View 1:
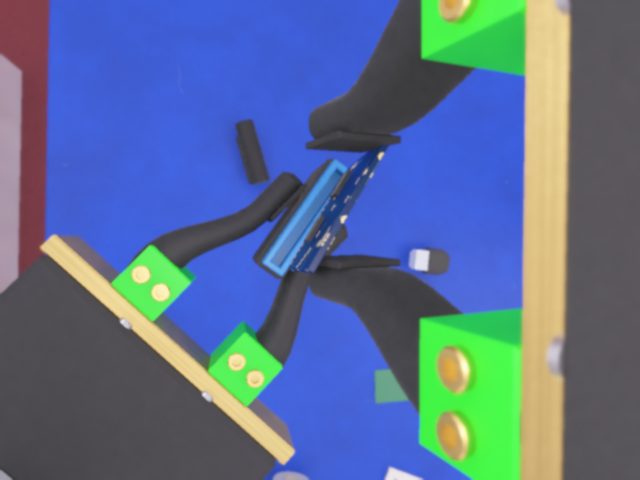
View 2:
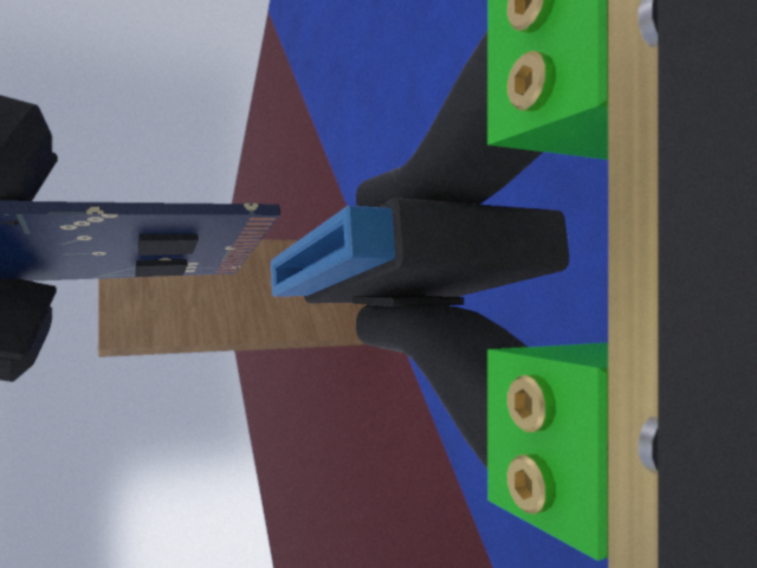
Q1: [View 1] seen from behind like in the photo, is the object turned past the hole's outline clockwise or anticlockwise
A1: anticlockwise

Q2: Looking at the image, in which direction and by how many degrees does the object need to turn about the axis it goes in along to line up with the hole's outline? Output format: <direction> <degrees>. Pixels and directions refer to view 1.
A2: clockwise 4

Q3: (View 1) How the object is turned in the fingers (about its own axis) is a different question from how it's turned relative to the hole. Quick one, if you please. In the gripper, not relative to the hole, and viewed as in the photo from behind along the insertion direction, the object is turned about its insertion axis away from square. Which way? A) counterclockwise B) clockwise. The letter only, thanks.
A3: B

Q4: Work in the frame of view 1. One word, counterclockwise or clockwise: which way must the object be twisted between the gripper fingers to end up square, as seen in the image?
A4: counterclockwise

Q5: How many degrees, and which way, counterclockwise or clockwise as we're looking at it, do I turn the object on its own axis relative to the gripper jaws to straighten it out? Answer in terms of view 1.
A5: 32 degrees counterclockwise

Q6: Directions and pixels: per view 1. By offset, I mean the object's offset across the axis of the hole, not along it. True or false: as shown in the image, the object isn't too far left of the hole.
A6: True

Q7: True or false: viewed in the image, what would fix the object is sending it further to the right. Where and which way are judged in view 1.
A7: False

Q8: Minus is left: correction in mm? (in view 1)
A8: -1.9 mm

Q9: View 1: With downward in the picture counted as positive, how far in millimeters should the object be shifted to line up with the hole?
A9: -1.2 mm

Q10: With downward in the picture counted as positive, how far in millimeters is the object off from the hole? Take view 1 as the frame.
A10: +1.2 mm

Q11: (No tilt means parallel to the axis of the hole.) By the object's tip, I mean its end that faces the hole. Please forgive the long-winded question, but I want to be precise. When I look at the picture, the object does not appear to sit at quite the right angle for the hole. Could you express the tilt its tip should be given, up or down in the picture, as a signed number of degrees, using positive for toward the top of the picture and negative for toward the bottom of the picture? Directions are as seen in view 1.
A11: +3°

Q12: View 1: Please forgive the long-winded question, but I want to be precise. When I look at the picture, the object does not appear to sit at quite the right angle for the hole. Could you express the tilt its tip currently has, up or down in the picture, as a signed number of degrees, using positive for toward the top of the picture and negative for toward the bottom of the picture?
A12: -3°

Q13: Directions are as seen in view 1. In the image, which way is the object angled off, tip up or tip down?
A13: Tip down
